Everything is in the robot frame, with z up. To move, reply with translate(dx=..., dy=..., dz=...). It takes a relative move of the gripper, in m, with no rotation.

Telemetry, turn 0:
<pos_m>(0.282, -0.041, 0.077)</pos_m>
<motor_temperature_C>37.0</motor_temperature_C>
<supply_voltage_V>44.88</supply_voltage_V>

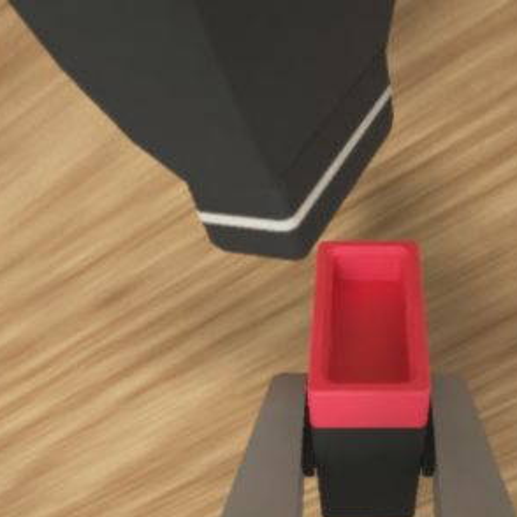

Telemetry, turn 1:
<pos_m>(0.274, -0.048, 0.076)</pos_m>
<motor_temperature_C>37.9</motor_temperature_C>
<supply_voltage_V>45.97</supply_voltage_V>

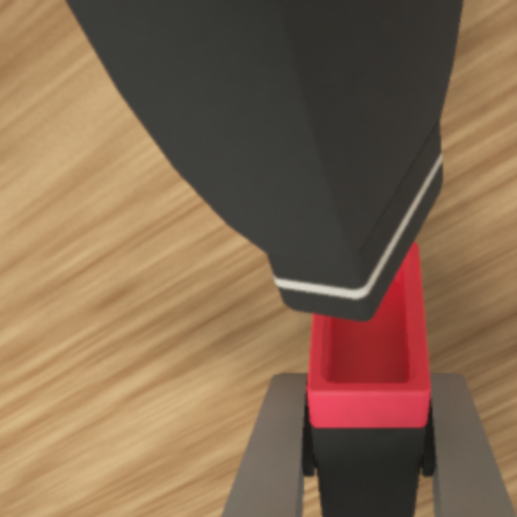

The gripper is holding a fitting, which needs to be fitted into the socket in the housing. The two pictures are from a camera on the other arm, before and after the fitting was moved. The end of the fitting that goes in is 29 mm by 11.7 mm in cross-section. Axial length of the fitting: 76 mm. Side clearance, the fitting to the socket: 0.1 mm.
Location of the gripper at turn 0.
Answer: (0.282, -0.041, 0.077)
